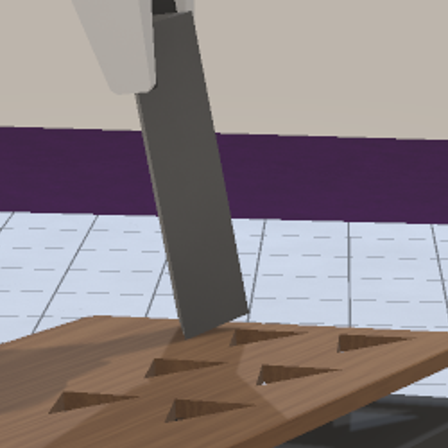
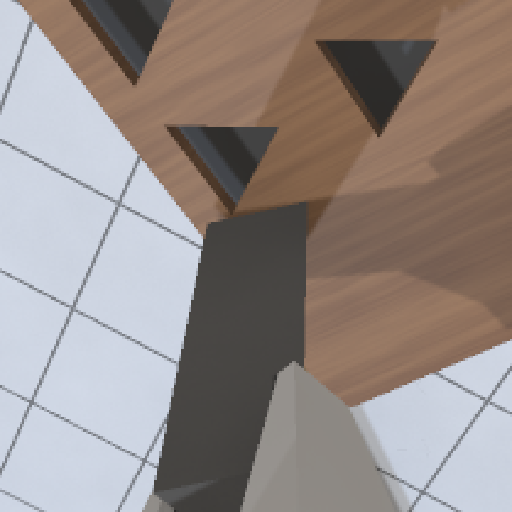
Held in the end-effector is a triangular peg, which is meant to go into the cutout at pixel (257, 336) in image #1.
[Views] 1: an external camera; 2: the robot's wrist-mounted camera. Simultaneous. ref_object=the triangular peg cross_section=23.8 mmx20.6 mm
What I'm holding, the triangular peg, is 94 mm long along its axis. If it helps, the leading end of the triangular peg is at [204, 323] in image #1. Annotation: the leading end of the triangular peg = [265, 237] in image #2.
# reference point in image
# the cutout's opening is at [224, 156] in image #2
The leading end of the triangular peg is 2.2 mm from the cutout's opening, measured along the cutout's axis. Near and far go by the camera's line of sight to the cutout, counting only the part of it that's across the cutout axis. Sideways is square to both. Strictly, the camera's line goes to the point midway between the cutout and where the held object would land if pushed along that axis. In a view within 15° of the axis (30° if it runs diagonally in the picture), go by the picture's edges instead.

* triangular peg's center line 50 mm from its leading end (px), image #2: [254, 356]
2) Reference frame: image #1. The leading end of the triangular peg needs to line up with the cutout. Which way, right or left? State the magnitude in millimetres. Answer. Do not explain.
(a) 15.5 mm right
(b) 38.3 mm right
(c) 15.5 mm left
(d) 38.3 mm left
a
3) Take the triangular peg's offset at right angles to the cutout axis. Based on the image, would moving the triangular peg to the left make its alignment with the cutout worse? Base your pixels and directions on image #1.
Yes
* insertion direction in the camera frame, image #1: [0.06, 1.00, 0.00]
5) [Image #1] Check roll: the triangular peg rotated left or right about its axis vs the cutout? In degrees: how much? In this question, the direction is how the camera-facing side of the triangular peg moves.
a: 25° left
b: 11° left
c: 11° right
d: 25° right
c
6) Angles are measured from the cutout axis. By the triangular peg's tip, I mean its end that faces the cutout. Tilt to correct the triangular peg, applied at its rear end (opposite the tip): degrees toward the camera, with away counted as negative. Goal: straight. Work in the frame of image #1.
-6°
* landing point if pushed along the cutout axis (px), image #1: [204, 331]
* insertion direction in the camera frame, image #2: [0.10, -0.52, 0.85]
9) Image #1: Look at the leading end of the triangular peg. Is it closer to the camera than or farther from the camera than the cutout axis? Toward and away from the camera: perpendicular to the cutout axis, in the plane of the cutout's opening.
farther
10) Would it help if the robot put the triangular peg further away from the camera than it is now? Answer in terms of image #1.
No
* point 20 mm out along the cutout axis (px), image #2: [203, 198]
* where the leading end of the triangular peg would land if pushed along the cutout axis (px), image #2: [267, 233]
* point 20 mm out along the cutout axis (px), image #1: [253, 268]
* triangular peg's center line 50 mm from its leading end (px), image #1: [173, 163]
